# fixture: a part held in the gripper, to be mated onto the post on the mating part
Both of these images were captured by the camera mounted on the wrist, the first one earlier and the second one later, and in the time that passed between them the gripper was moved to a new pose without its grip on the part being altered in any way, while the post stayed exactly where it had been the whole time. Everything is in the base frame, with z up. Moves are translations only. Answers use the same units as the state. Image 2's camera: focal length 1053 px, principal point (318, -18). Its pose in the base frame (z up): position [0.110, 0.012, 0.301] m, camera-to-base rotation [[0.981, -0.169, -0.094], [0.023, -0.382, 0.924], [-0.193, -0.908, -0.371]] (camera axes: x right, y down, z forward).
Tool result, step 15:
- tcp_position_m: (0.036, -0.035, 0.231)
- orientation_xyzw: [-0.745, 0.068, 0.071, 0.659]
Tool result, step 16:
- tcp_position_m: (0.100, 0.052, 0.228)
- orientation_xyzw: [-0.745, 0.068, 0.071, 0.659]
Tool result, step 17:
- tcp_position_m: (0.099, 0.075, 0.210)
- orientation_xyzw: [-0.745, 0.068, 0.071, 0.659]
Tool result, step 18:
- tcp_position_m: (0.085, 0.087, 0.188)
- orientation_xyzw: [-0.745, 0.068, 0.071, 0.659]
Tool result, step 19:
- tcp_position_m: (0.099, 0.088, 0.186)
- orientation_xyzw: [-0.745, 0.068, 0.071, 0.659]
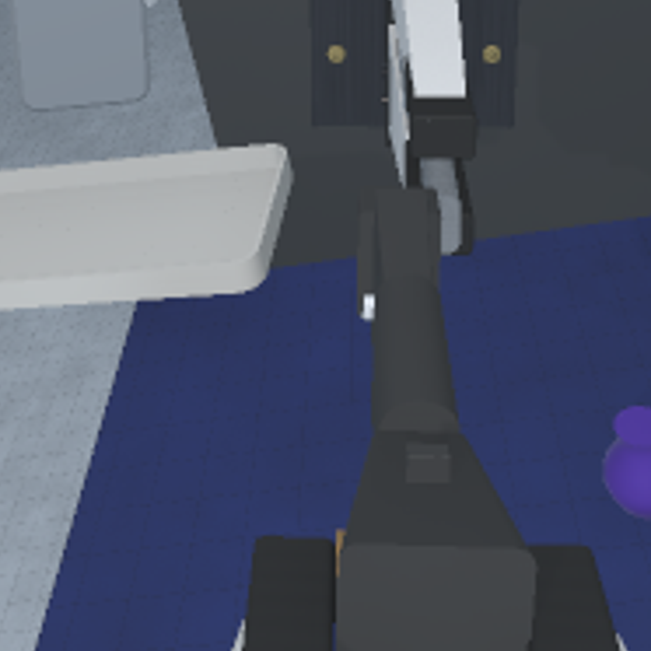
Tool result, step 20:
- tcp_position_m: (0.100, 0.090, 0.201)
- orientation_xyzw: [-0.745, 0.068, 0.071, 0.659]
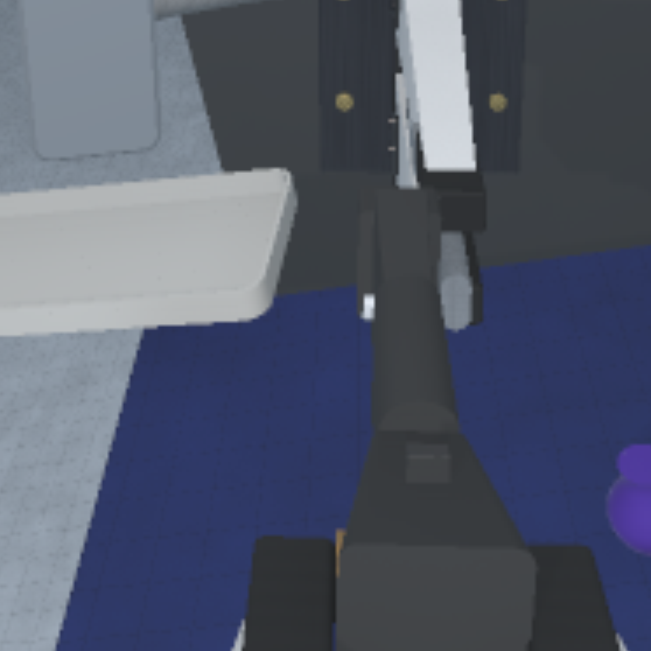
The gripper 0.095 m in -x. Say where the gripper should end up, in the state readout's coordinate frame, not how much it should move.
(0.005, 0.090, 0.201)
